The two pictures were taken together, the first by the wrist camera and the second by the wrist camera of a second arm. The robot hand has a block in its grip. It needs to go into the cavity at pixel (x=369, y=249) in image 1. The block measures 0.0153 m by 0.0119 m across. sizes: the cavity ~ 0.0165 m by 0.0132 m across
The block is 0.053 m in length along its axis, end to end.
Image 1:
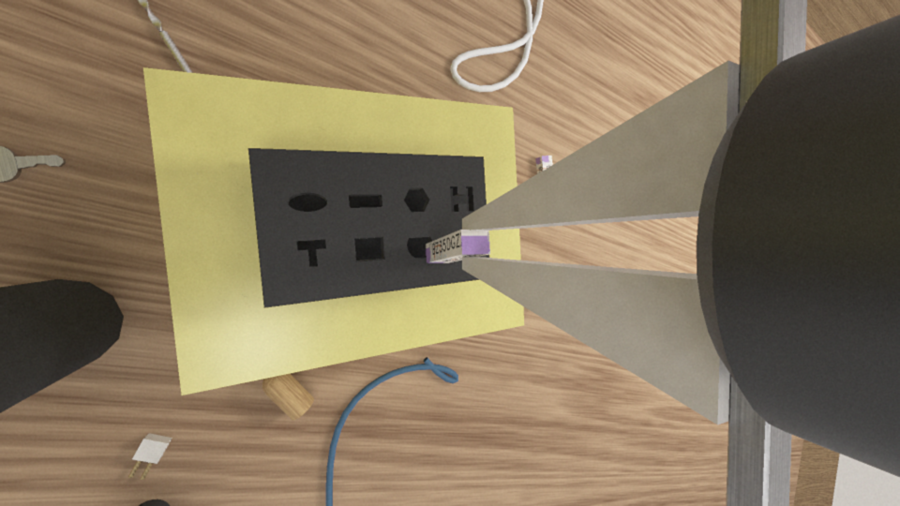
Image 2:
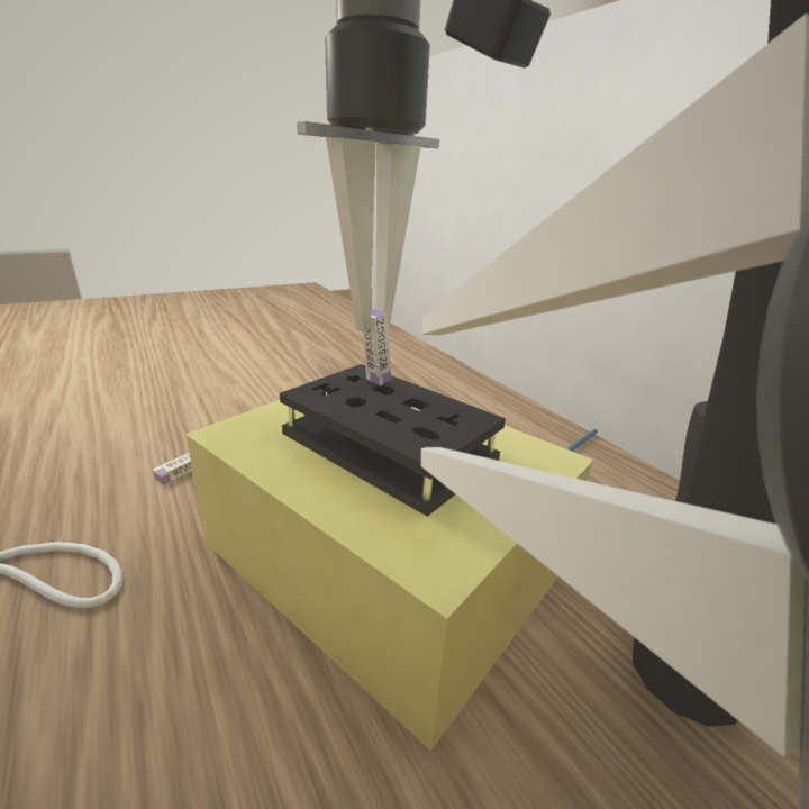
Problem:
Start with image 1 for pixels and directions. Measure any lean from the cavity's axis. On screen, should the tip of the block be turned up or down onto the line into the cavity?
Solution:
up
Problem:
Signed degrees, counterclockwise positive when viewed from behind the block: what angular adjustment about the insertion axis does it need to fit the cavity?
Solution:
+4.4
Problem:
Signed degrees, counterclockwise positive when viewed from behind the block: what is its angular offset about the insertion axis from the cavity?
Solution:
-4.4
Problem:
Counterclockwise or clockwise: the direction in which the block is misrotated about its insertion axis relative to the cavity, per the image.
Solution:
clockwise
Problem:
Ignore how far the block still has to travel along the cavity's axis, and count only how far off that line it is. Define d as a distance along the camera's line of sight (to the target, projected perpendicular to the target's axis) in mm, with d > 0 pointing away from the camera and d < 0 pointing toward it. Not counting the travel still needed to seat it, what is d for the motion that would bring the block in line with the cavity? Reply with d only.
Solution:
-41.8
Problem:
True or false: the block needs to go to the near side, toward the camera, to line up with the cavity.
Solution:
True
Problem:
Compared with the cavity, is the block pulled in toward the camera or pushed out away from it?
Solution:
Pushed out
